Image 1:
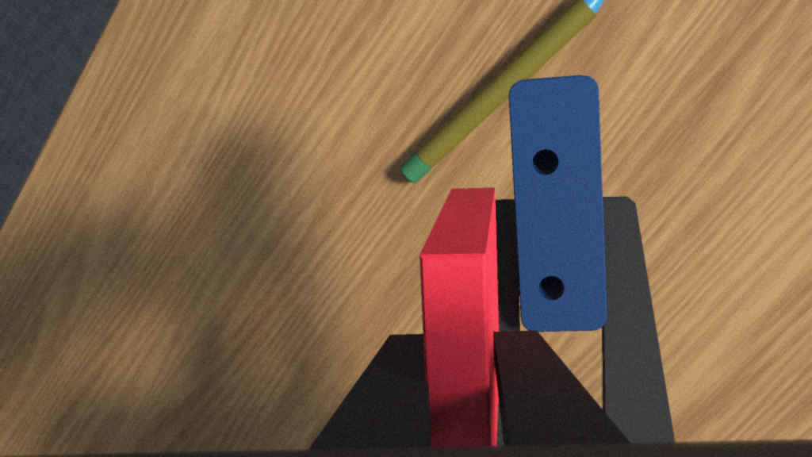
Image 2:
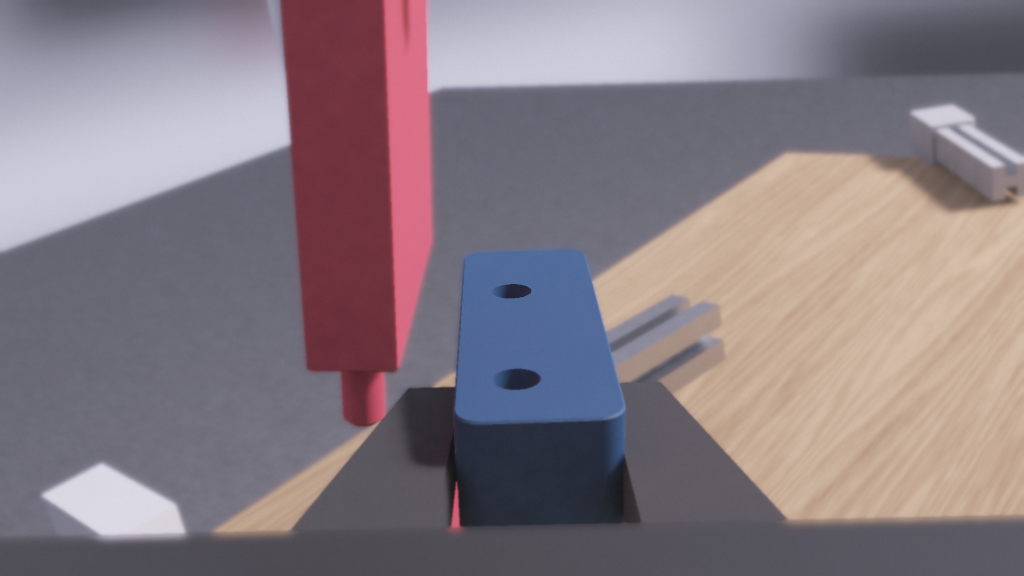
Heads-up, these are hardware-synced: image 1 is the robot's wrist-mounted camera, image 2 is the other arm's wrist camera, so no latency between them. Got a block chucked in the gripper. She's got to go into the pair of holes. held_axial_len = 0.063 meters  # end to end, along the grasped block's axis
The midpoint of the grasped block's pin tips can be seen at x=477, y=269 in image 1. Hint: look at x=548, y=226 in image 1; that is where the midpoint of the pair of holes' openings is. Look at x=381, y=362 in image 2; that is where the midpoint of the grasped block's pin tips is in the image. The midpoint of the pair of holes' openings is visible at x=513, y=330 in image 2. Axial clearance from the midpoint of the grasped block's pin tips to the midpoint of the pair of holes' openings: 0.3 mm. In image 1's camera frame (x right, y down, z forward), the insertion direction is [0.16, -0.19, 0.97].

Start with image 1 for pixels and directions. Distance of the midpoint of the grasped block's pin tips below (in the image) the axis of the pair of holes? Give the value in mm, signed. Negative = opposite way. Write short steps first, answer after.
Leading end at x=477, y=269, pair of holes at x=548, y=226
Gap along the axis ≈ 0.3 mm
Pushed straight in, it lands at x=477, y=269
Its miss has a component of 45.4 px toward the bottom of the picture
Scale that way ≈ 4.93 px/mm
Offset = 45.4 / 4.93 = 9.2 mm
So: 9.2
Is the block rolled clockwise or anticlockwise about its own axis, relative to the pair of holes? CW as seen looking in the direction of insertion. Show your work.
Across its leading end, its midline runs from x=468, y=269 to x=487, y=269
Matched to the pair of holes, that would run from x=468, y=269 to x=487, y=268
So it's rolled about 2° clockwise
So: Clockwise
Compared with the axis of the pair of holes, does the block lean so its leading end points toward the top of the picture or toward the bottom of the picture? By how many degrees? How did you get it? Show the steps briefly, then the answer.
Leading end at x=477, y=269
50 mm back along its center line: x=463, y=356
If it were straight, that would be at x=449, y=353
The difference has a component of 2.7 px toward the bottom of the picture
At about 6.76 px/mm, that's 2.7 / 6.76 = 0.4 mm
Its rear end leans asin(0.4 / 50) = 0° that way
So: 0°
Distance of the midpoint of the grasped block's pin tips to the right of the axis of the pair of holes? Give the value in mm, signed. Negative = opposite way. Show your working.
Leading end at x=477, y=269, pair of holes at x=548, y=226
Gap along the axis ≈ 0.3 mm
Pushed straight in, it lands at x=477, y=269
Its miss has a component of 69.7 px to the left
Scale that way ≈ 5.08 px/mm
Offset = 69.7 / 5.08 = 13.7 mm
So: -13.7
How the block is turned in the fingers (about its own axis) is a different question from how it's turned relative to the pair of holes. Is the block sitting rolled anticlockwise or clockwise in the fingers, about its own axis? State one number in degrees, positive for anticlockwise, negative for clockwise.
0
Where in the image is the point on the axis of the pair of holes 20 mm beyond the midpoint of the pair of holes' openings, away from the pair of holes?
x=549, y=247
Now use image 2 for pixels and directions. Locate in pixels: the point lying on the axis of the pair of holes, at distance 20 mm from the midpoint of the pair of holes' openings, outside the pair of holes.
x=508, y=160
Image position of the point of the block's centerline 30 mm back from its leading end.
x=369, y=81
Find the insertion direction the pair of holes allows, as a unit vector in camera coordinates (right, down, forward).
[0.03, 0.93, 0.36]
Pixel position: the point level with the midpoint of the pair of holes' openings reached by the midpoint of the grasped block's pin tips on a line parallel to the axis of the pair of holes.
x=381, y=365
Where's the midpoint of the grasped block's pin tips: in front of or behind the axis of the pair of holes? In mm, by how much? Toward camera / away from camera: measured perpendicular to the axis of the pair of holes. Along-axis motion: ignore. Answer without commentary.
In front, 7.3 mm
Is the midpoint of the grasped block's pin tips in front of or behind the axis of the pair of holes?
In front
